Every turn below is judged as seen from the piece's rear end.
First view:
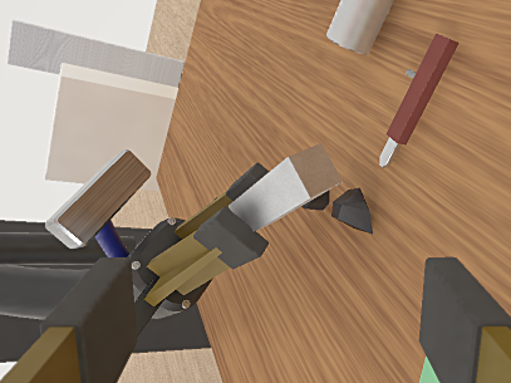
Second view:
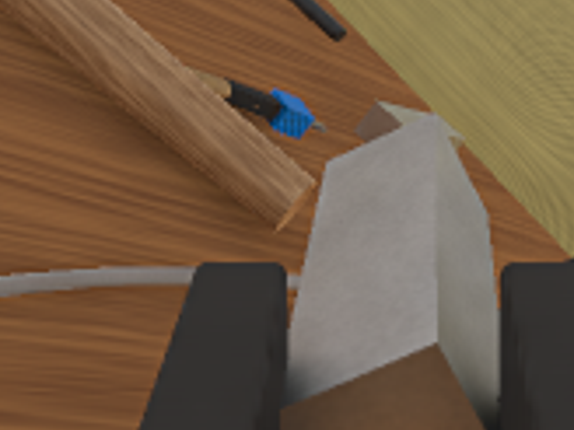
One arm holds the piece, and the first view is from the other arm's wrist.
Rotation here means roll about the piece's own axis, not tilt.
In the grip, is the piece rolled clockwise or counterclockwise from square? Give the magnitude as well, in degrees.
Counterclockwise, 26°
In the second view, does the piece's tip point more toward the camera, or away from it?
Away
